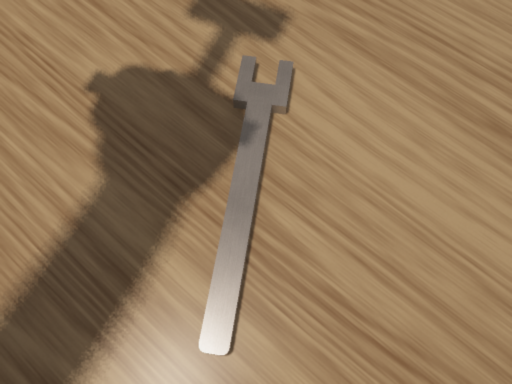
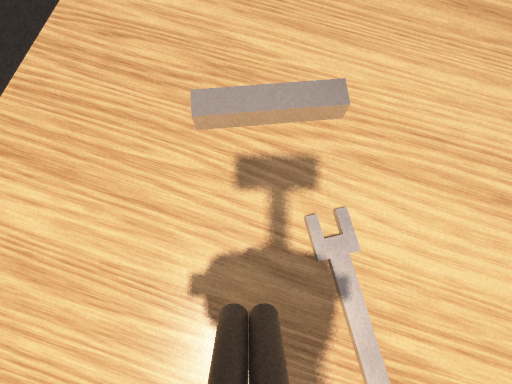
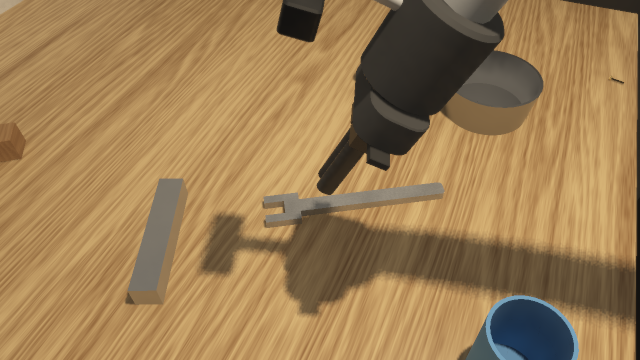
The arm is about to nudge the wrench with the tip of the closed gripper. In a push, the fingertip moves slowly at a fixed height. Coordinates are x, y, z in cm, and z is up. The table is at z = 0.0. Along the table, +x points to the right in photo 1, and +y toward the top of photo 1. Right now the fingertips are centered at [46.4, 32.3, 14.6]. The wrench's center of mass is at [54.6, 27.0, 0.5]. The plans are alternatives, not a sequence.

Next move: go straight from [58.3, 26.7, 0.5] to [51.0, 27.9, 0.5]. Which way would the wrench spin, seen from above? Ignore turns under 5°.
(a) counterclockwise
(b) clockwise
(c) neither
a

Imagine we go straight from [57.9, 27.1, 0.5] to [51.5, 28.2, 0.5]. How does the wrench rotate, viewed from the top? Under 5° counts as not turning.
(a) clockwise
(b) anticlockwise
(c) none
b
